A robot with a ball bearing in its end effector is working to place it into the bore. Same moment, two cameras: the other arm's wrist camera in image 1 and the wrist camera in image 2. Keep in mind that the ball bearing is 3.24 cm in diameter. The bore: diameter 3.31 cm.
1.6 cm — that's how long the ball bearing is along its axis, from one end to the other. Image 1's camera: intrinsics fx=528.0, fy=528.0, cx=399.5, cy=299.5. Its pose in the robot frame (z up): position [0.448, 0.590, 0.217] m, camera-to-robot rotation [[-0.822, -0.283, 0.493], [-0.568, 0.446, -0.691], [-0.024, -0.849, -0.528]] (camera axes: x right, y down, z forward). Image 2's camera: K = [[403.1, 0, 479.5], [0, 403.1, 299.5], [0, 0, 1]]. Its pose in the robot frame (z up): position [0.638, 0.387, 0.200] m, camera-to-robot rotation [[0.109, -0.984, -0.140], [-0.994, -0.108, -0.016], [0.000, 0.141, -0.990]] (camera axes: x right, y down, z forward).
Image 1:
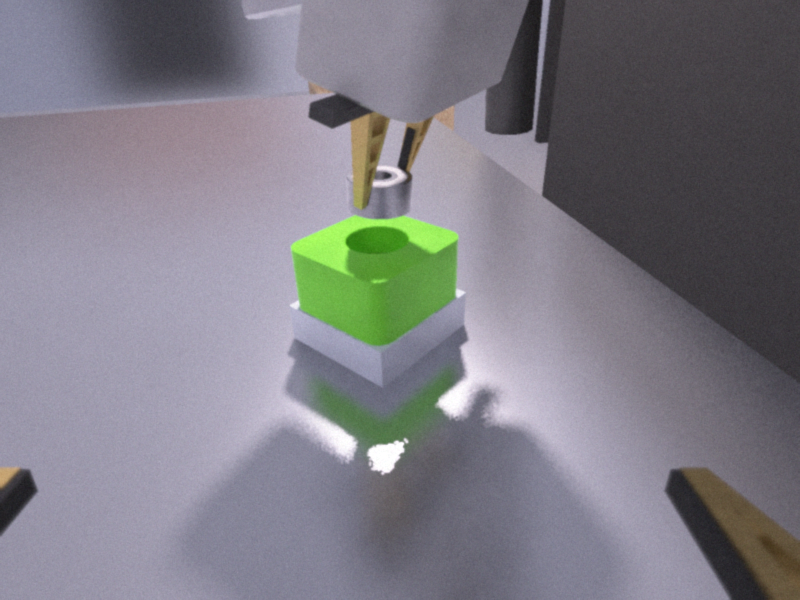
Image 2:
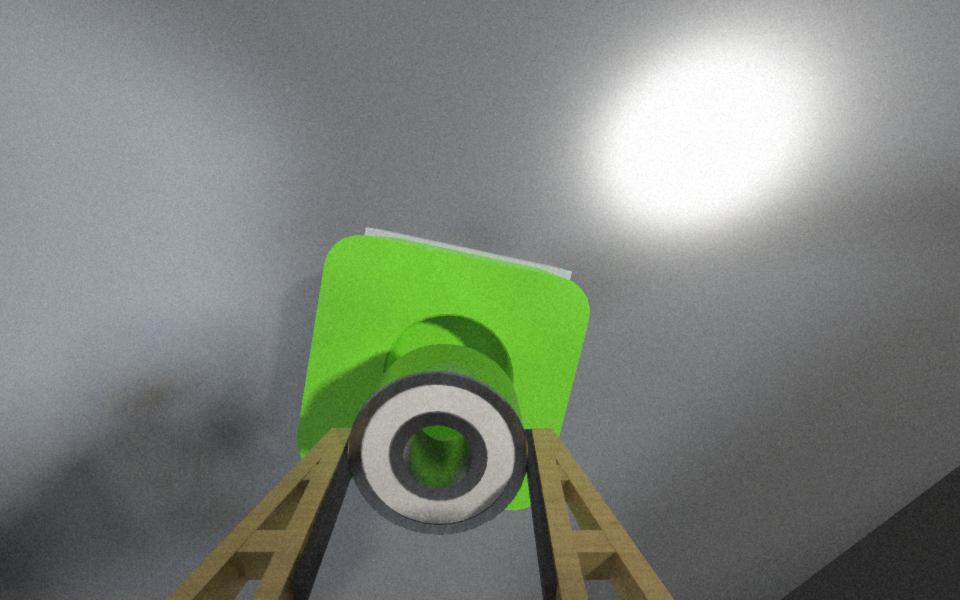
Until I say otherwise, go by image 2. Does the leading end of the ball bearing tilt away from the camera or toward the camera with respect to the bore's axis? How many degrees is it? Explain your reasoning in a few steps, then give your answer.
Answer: If it were straight, the ball bearing would be seen about 24° from end-on
It's seen about 27° from end-on
Its rear end leans 27 - 24 = 3° away from the camera, so its leading end points toward the camera
Answer: 3 degrees toward
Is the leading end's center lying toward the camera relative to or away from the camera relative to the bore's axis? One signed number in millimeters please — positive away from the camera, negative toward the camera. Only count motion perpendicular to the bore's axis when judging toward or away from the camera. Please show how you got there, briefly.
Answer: Image 2: leading end at (445, 415), bore at (448, 378)
Image 1: leading end at (379, 206), bore at (377, 239)
Let g be the gap along the axis, d the offset away from image 2's camera, and s the offset to the right in image 2
s ≈ 1.2 mm
In image 2 it looks 7.8 mm out along the axis: 0.33 g + 0.94 d - 0.02 s = 7.8
In image 1 it looks 16.4 mm out along the axis: 0.9 g - 0.3 d + 0.31 s = 16.4
Solving: g = 18.4 mm, d = 1.9 mm
Answer: +1.9
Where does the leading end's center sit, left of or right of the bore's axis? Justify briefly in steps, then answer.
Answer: Leading end at (445, 415), bore at (448, 378)
Gap along the axis ≈ 18.3 mm
Pushed straight in, it lands at (451, 385)
Its miss has a component of 4.7 px right
Scale that way ≈ 3.82 px/mm
Offset = 4.7 / 3.82 = 1.2 mm
Answer: right
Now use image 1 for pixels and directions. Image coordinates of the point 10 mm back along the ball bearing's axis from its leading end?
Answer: (379, 187)
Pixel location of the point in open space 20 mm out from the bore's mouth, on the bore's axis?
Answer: (375, 203)
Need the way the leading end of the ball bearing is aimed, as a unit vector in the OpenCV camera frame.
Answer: [-0.02, 0.84, 0.55]
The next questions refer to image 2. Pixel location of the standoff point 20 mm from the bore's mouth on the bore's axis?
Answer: (440, 409)
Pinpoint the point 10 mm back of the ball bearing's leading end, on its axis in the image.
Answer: (441, 439)
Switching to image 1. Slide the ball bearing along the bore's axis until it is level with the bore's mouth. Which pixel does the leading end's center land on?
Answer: (381, 239)
